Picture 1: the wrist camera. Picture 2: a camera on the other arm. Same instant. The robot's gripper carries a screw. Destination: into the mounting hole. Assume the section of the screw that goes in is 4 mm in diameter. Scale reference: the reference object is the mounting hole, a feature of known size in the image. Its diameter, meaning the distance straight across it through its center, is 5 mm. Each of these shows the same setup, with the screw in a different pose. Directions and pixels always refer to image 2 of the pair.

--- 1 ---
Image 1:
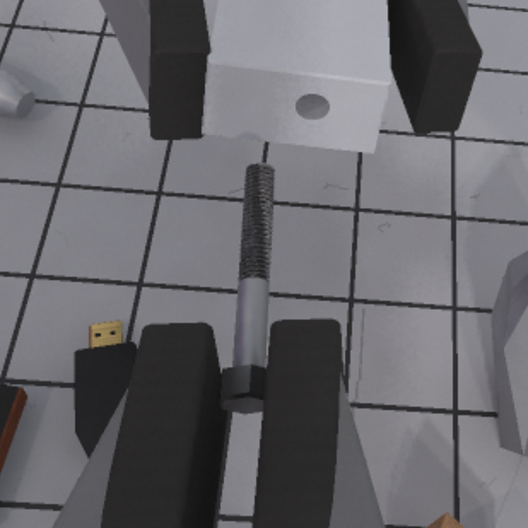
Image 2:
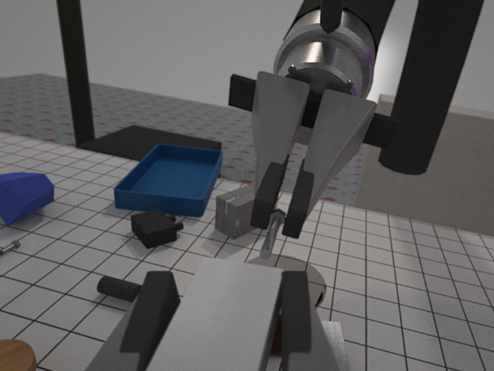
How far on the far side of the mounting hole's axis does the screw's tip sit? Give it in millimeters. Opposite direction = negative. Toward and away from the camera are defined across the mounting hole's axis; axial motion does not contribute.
+0.4
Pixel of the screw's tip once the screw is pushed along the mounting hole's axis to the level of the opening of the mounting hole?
x=256, y=280

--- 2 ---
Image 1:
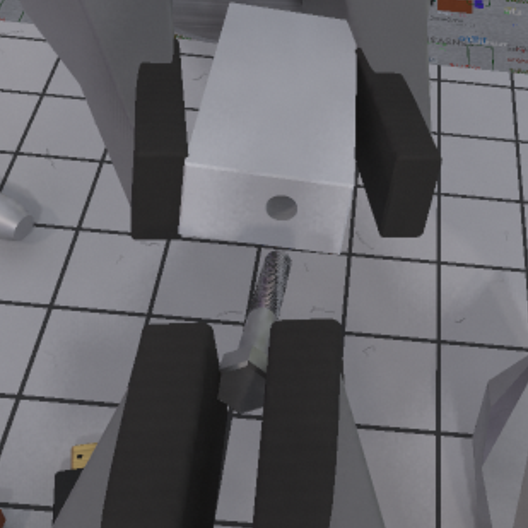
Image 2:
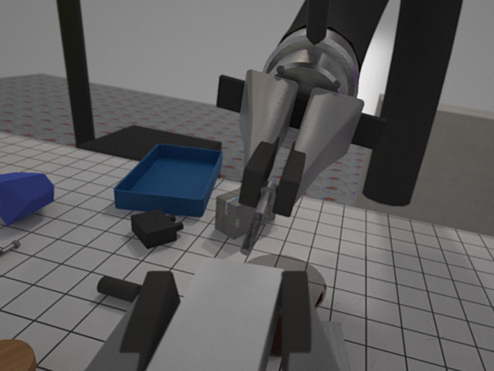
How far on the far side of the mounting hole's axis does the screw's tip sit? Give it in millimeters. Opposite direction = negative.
+1.5
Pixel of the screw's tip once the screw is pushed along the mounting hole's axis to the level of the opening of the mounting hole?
x=236, y=276

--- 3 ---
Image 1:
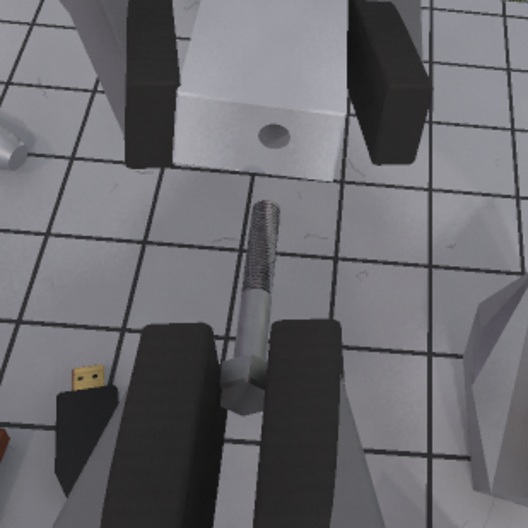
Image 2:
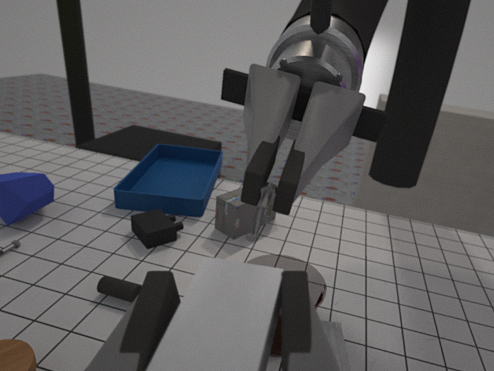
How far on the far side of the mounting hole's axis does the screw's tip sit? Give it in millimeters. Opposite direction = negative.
0.0
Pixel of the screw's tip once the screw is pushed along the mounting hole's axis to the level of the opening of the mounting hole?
x=237, y=273

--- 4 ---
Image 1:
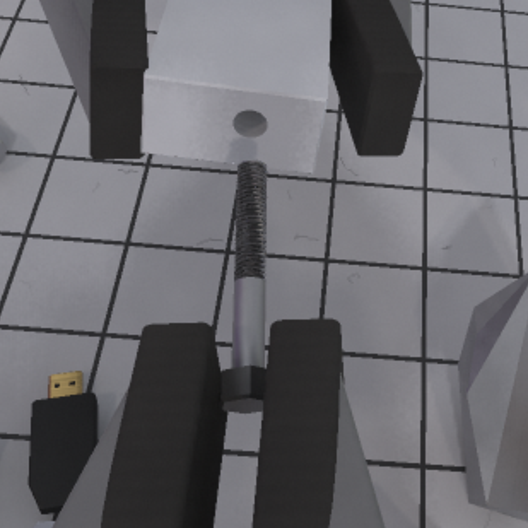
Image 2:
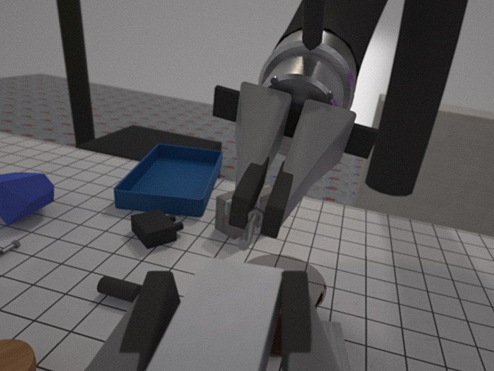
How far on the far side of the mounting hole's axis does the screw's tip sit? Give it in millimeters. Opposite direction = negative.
-1.0
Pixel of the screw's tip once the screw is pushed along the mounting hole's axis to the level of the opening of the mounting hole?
x=233, y=269

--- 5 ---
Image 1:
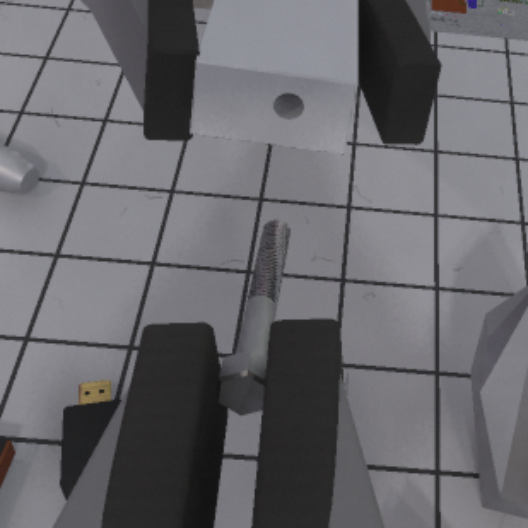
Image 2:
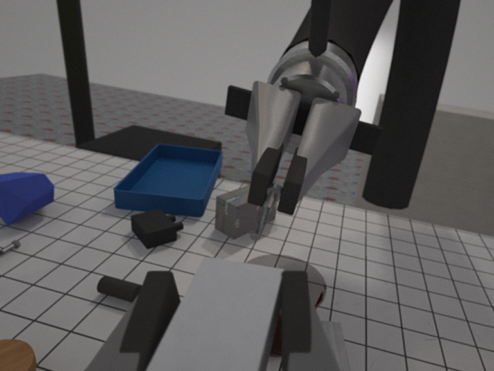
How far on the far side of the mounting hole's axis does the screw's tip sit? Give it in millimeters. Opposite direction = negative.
+6.2
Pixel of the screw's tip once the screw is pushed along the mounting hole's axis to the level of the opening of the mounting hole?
x=236, y=285

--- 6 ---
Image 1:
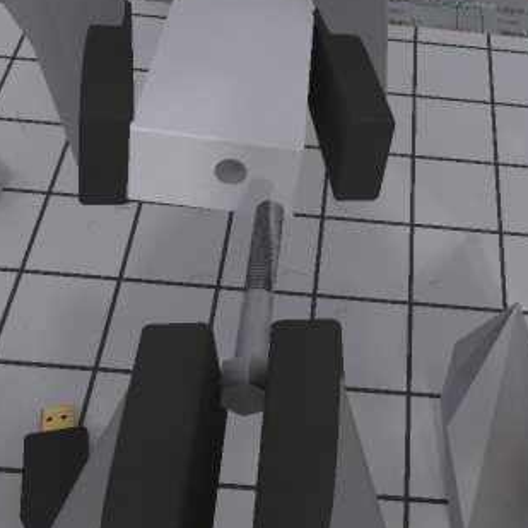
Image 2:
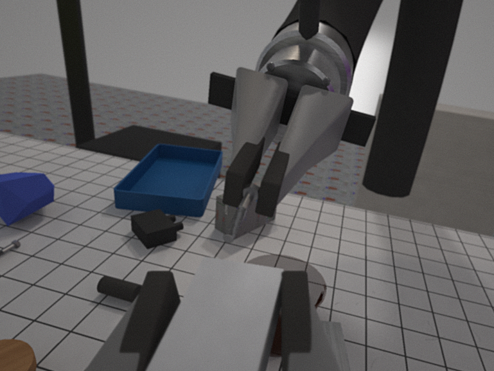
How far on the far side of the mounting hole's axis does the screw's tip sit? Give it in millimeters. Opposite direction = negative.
-0.9
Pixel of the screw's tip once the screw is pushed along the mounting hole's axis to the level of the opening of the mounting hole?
x=217, y=263
